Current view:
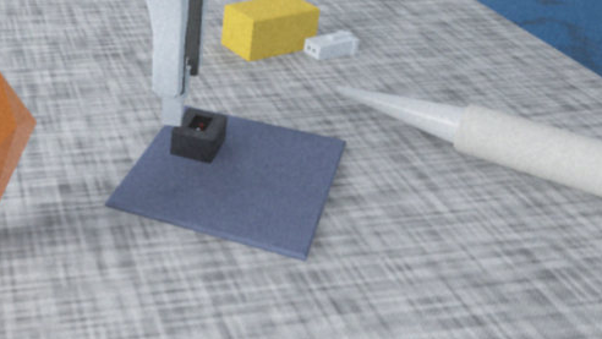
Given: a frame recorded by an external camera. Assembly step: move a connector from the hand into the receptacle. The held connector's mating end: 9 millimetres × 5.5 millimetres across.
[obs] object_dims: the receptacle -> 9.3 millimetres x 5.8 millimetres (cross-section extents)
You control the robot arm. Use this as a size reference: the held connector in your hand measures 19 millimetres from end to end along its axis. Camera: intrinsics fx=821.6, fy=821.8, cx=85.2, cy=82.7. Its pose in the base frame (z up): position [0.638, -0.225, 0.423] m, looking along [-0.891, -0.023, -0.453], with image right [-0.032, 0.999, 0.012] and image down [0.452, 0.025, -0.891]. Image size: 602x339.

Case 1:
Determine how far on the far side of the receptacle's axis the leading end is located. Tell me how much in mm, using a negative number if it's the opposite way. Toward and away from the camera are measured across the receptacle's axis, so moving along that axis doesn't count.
-4.1
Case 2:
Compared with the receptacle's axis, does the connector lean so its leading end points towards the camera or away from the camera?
away
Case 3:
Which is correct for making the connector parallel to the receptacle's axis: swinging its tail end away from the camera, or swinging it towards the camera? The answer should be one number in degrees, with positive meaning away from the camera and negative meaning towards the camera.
8.8
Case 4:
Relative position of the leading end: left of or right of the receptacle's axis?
left
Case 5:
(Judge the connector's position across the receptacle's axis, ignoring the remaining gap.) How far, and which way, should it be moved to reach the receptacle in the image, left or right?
8.3 mm right
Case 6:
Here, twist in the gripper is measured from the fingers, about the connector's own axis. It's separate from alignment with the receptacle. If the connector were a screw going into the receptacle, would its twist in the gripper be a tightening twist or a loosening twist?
It would be a loosening twist of 11.7 degrees.
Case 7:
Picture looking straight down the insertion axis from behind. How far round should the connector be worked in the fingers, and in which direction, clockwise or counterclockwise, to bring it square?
11.7° clockwise
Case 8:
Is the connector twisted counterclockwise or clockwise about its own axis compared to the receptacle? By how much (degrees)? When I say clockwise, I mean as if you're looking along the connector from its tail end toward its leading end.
counterclockwise, 11.6°
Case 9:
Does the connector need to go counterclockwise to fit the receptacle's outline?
No
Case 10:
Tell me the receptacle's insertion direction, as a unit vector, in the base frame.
[0.00, 0.00, -1.00]
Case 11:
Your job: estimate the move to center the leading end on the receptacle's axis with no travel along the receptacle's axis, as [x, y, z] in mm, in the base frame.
[-3.1, 8.7, 0.0]
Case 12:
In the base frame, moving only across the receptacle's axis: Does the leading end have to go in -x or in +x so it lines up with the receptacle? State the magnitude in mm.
-x, 3.1 mm
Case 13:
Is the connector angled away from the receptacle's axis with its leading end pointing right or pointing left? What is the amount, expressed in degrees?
right, 1.2°
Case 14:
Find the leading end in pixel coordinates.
x=173, y=116
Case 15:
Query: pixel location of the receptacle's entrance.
x=200, y=122
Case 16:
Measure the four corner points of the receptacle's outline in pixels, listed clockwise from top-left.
x=195, y=114, x=213, y=118, x=204, y=131, x=186, y=127
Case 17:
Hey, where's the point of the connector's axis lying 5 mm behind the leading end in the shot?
x=173, y=103
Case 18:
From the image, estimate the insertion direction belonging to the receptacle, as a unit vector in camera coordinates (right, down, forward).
[-0.01, 0.89, 0.45]
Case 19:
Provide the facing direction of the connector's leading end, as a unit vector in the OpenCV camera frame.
[0.03, 0.81, 0.58]
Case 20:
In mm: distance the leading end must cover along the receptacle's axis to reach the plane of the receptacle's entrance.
3.5 mm
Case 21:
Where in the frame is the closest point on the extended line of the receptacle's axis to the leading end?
x=201, y=112
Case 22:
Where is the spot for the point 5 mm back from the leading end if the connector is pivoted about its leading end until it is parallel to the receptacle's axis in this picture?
x=174, y=102
